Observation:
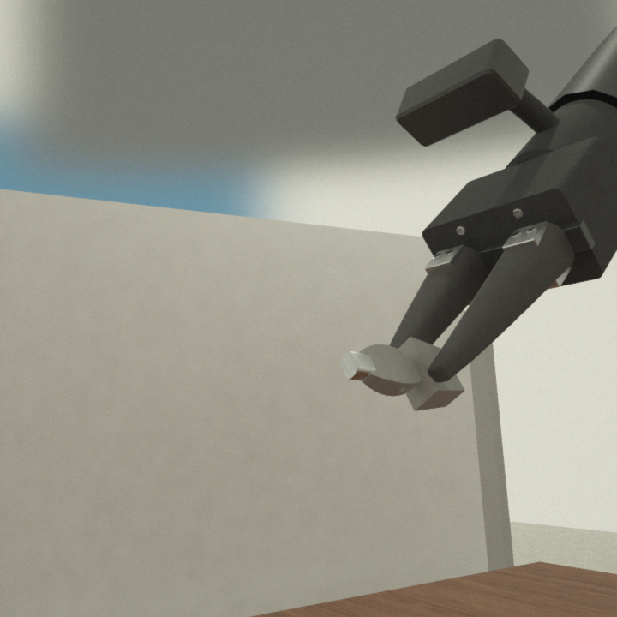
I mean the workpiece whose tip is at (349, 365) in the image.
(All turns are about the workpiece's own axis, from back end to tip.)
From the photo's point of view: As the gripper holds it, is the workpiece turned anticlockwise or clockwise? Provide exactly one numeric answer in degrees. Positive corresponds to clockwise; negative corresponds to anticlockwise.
-30.7
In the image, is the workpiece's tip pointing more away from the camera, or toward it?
toward
